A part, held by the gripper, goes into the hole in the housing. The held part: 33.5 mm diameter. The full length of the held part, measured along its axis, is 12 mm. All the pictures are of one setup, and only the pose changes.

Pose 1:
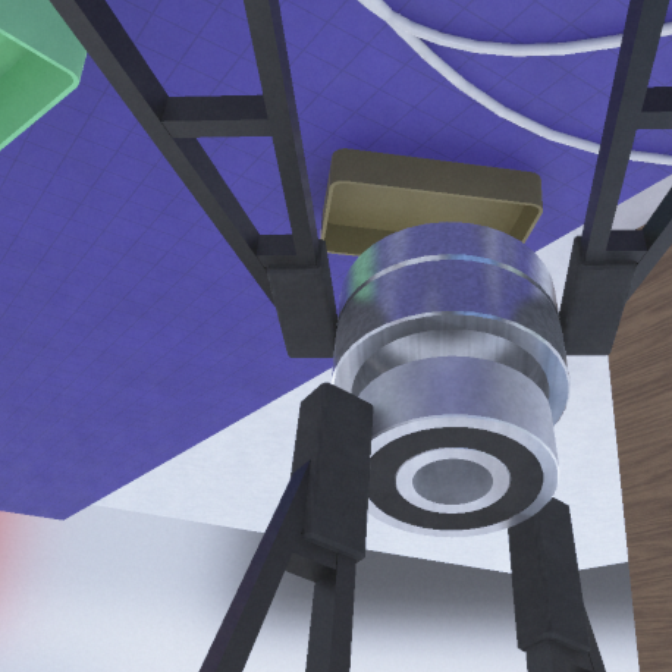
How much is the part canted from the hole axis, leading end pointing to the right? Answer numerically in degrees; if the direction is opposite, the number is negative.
0

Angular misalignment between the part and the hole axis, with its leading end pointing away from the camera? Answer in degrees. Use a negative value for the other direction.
0

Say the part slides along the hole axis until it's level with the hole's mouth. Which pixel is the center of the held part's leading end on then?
(449, 397)

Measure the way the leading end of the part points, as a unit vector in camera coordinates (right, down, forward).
[0.02, -0.69, 0.72]

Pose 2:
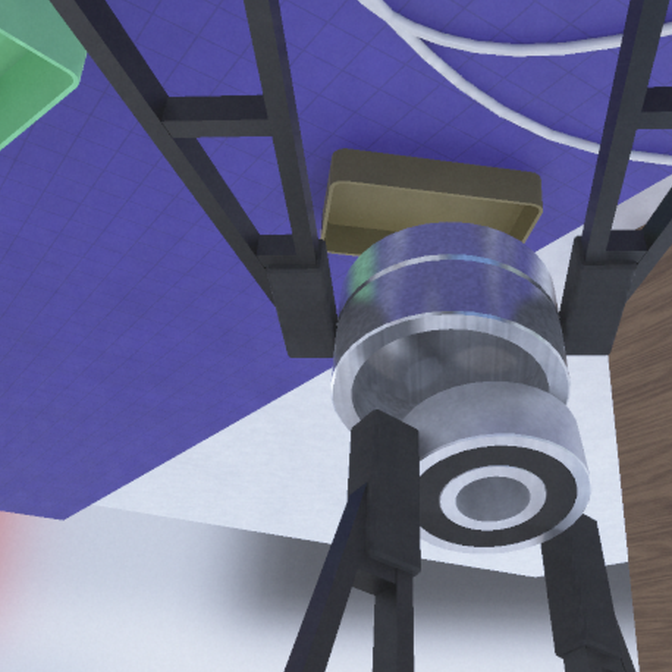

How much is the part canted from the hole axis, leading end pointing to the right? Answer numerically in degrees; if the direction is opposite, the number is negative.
-3

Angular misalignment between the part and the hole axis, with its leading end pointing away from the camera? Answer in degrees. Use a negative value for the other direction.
3

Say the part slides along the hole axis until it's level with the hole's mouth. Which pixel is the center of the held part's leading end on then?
(485, 437)

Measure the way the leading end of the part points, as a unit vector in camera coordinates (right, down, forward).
[-0.02, -0.65, 0.76]

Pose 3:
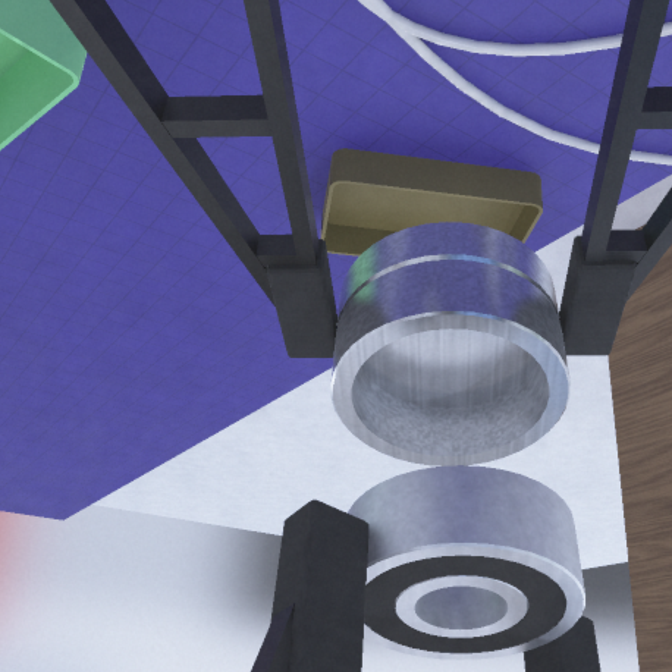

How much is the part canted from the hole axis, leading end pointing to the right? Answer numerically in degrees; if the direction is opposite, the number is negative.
0

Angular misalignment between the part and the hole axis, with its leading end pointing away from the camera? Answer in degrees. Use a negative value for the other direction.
0

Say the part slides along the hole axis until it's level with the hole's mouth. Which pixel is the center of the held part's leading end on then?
(453, 387)

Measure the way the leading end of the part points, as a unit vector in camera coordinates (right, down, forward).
[0.02, -0.69, 0.72]

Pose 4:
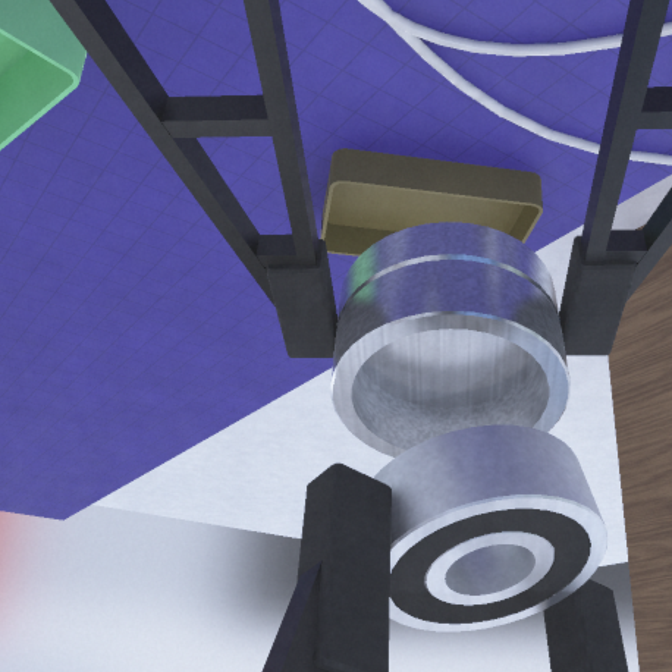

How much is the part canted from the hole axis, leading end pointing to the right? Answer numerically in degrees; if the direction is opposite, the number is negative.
-11

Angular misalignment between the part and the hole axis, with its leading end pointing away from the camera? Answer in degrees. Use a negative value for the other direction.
1

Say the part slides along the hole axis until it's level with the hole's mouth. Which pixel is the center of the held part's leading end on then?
(464, 377)

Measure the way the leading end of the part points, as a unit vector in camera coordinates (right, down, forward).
[-0.17, -0.66, 0.74]

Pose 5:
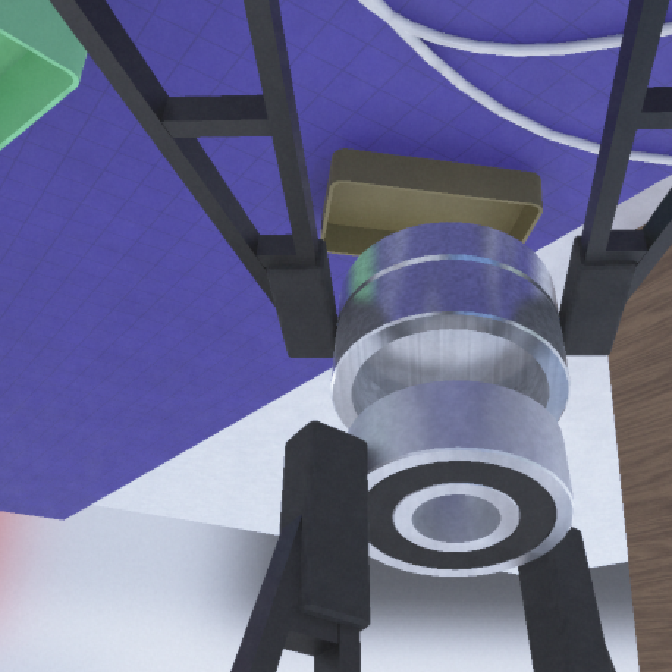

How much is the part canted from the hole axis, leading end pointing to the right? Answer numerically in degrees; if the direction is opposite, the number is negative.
0

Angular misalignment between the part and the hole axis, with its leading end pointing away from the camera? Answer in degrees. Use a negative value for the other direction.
0

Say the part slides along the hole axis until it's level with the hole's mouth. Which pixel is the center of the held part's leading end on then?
(450, 372)

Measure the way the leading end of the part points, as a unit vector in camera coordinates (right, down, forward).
[0.02, -0.69, 0.72]
